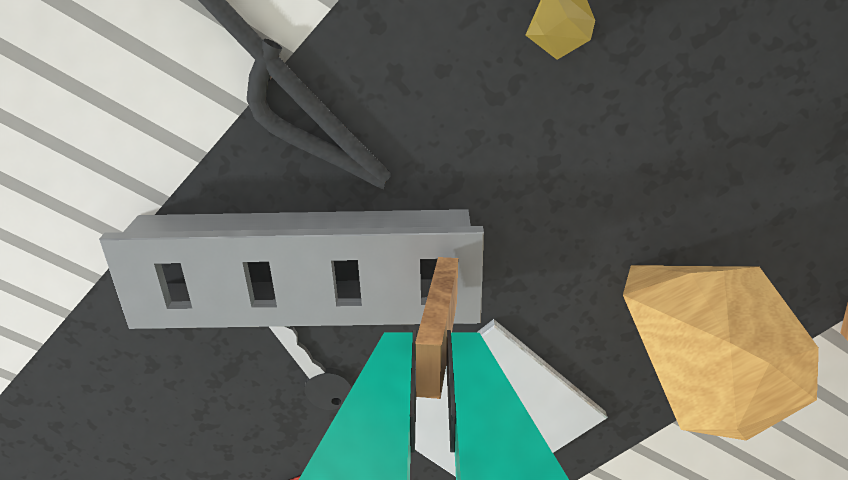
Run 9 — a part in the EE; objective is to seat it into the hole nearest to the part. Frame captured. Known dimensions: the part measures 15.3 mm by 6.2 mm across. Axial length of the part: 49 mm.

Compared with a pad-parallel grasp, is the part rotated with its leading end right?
Yes
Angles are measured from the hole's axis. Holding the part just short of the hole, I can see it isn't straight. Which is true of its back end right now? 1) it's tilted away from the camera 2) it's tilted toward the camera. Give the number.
2
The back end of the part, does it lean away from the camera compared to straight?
No
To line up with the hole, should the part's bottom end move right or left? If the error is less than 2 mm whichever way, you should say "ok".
Left
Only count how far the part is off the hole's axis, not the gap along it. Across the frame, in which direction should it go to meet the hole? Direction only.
left
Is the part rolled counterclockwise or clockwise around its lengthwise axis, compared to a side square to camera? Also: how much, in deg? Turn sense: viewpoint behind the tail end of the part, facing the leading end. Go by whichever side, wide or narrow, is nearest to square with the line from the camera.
Counterclockwise, 10°
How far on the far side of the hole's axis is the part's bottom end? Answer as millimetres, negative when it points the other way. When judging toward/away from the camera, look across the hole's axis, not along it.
-3
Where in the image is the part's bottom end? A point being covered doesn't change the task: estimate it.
x=447, y=279
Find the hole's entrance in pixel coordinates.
x=433, y=282
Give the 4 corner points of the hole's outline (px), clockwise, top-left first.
x=419, y=259, x=446, y=258, x=446, y=304, x=421, y=304
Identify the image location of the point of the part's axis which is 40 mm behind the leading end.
x=432, y=350
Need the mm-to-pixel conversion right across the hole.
3.1
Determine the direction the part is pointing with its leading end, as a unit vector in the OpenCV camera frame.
[0.13, -0.39, 0.91]
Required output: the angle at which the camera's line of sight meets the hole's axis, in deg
34°
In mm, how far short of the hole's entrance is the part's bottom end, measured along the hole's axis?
4 mm
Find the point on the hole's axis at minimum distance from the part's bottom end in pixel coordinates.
x=433, y=288
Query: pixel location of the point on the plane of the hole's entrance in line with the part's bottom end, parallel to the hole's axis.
x=447, y=273
